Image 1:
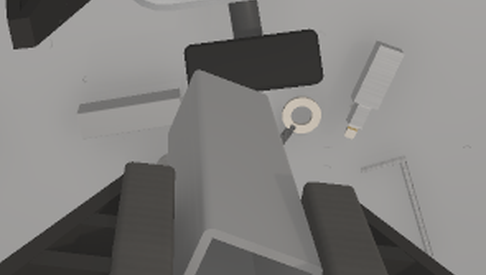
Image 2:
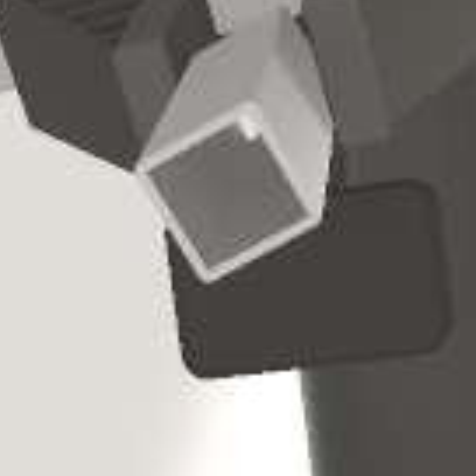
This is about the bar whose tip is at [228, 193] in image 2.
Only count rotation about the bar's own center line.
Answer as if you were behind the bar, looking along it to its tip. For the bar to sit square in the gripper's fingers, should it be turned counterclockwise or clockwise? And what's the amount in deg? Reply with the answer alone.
15° counterclockwise
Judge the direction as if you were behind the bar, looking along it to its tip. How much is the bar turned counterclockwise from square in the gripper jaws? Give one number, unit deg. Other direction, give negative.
-15
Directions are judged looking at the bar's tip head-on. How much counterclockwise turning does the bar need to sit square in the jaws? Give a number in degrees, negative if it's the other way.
-15
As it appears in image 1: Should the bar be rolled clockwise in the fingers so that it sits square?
no
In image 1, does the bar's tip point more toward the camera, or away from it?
away
